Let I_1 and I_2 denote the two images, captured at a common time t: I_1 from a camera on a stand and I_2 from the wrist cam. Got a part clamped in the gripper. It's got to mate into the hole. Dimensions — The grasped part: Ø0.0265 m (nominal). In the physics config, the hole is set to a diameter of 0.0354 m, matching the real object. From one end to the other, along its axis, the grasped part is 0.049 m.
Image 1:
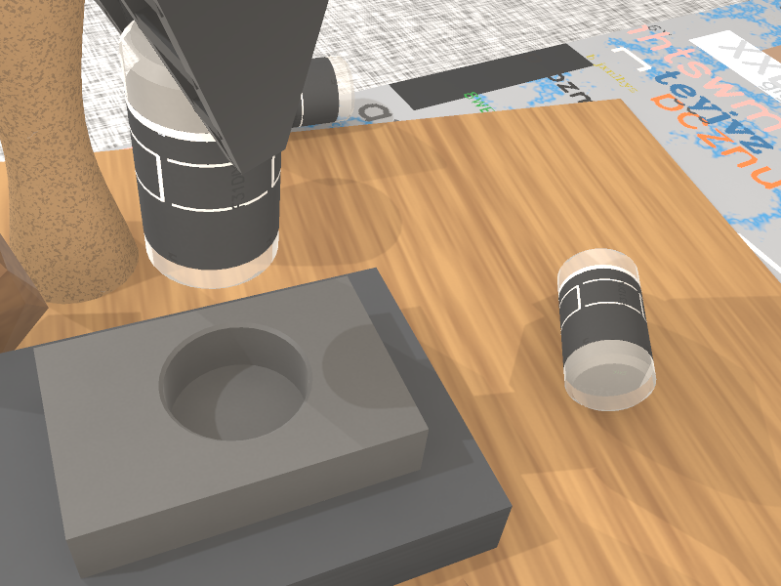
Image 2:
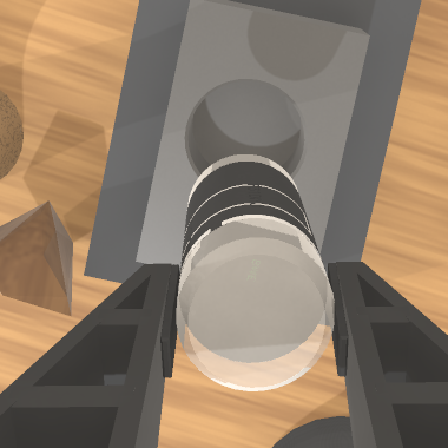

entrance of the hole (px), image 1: (236, 378)
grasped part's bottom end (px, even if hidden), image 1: (213, 247)
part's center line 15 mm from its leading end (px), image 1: (210, 192)
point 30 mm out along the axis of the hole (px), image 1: (230, 293)
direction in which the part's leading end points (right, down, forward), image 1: [-0.12, 0.67, 0.74]
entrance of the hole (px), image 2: (246, 139)
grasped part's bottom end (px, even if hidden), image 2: (244, 206)
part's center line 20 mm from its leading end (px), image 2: (248, 243)
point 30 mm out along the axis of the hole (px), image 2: (245, 173)
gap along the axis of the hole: 44.7 mm
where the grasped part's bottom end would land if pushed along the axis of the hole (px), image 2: (245, 149)
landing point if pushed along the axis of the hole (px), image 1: (225, 382)
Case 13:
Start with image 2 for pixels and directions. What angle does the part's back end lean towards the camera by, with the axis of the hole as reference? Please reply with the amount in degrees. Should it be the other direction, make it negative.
0
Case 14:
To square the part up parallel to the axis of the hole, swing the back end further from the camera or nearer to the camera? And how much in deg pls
0°
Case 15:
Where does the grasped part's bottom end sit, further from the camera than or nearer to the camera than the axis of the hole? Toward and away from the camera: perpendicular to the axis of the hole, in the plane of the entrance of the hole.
further
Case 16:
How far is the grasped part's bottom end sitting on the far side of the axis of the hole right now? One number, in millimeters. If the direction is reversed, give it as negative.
+3.0
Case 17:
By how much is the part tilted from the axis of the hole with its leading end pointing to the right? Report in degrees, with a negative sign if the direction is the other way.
-3
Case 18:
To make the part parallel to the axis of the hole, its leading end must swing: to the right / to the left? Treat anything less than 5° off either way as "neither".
neither
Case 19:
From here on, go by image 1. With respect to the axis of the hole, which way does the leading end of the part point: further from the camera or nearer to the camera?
further
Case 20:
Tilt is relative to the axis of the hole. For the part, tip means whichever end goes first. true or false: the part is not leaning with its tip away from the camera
false
